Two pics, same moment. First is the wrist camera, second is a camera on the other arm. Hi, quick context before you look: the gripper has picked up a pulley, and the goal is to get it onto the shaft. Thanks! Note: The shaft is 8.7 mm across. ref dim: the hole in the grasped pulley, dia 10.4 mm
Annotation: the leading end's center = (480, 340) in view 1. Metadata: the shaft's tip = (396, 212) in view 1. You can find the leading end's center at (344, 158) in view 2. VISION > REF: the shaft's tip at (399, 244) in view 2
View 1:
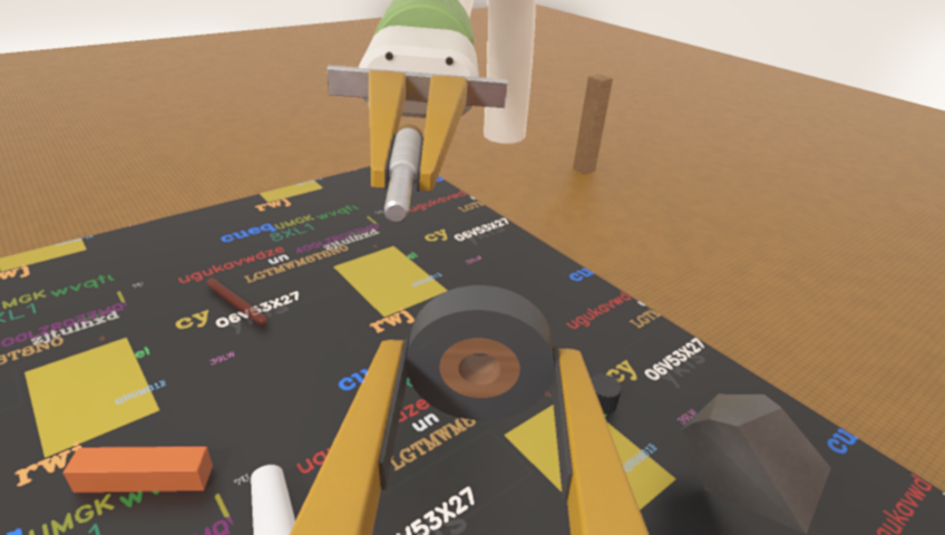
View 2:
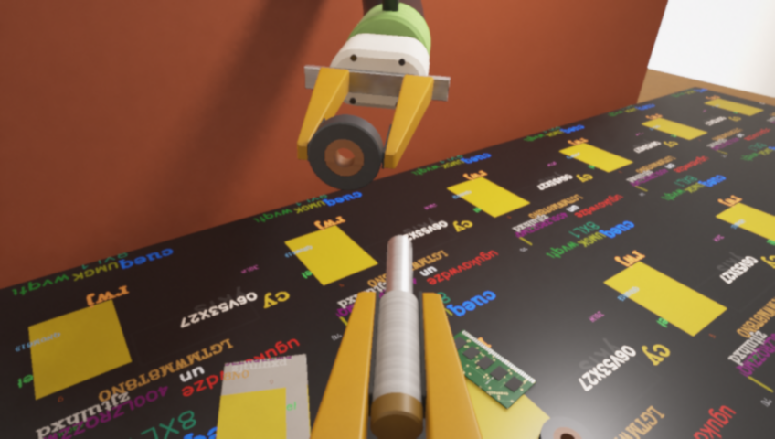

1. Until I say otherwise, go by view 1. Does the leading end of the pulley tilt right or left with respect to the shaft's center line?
Right
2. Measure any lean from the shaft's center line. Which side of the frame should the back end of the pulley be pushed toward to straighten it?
Right
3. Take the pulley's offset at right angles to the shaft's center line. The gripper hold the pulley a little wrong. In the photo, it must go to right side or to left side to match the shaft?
Left side
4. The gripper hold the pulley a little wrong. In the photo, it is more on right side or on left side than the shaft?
Right side
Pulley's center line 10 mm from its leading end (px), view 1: (479, 367)
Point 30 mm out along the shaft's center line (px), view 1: (388, 258)
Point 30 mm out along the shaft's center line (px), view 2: (400, 202)
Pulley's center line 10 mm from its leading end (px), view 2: (347, 149)
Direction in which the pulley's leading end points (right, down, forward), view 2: [-0.11, 0.53, -0.84]
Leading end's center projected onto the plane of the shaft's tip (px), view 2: (323, 238)
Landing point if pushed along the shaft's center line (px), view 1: (473, 213)
